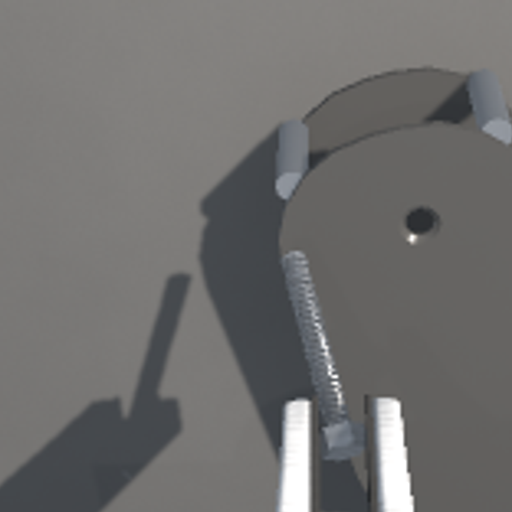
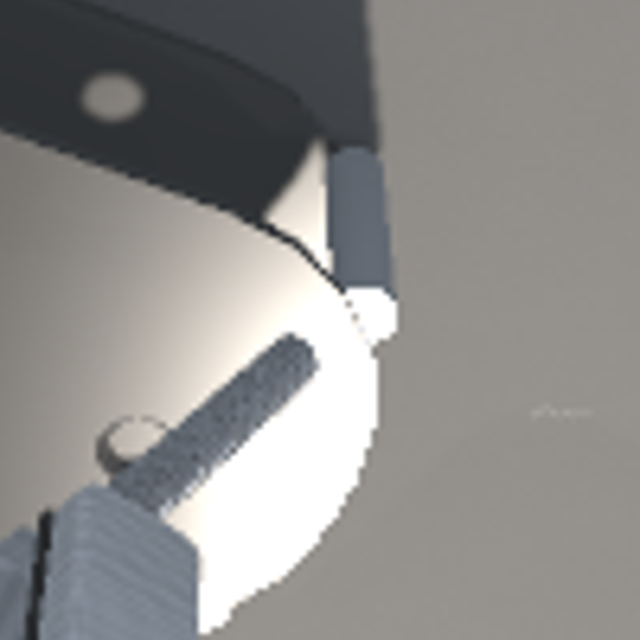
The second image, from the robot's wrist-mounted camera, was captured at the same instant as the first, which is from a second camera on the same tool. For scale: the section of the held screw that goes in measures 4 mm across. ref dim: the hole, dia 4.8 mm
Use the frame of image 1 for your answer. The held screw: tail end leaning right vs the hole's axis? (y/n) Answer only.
yes
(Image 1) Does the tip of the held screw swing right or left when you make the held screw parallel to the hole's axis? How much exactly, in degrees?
12° right
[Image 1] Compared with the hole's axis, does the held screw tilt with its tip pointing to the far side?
no
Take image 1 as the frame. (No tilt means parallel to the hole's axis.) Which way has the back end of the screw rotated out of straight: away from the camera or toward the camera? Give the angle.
Away from the camera, 31°
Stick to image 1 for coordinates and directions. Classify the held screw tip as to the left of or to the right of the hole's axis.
left
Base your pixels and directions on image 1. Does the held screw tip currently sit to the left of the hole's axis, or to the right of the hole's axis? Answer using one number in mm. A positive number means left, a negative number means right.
+20
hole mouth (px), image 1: (419,224)
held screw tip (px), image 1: (292,257)
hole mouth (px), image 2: (138,451)
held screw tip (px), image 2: (297,358)
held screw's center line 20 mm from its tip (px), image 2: (135,501)
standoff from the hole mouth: 8 mm
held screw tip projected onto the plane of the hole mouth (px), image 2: (295,283)
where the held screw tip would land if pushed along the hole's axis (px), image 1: (293,229)
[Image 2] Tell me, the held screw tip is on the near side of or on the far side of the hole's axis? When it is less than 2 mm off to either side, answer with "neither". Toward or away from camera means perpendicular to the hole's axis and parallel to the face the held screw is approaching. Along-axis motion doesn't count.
near side
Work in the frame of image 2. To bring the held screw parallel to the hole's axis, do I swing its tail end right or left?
right
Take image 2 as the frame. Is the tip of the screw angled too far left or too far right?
Too far right
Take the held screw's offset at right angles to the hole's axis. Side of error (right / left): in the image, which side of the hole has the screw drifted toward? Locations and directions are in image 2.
Right
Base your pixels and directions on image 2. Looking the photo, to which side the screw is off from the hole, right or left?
Right
